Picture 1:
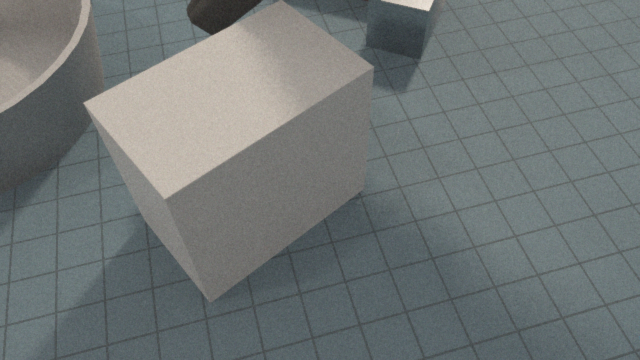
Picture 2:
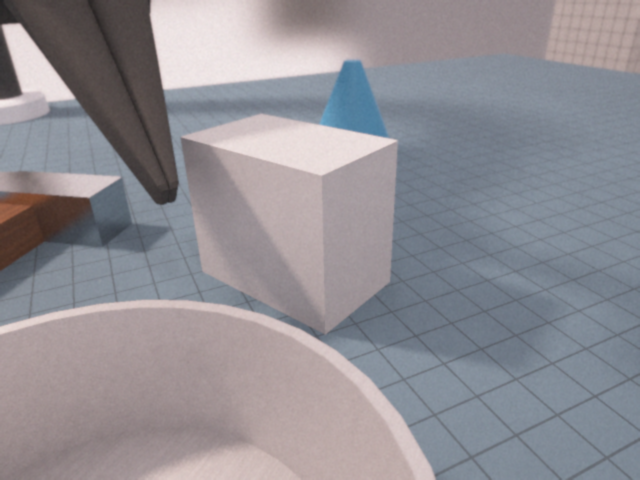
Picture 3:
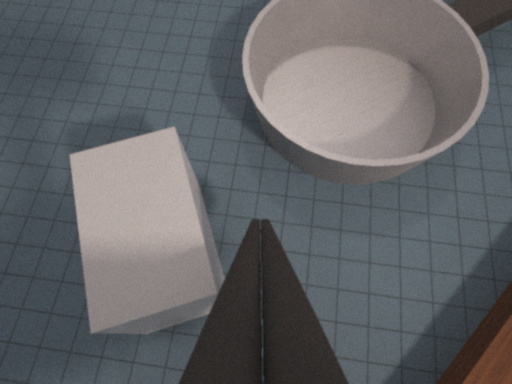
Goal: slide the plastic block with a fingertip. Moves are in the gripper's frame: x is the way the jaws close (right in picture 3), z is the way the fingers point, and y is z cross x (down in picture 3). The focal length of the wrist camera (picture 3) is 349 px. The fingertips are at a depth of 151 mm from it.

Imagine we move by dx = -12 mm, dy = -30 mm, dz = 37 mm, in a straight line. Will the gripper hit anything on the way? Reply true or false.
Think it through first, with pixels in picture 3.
Path of the gripper's tip: (260, 230) to (234, 136)
Height above the table: 52 mm to 52 mm
Nothing is in the way.
Answer: false
